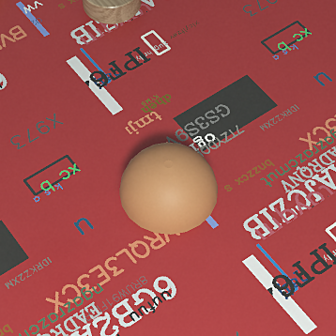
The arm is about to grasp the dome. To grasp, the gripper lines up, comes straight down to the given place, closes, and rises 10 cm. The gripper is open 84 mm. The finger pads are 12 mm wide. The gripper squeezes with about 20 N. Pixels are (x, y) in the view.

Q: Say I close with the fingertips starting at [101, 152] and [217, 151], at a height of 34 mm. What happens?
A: It slips out as the fingers close.
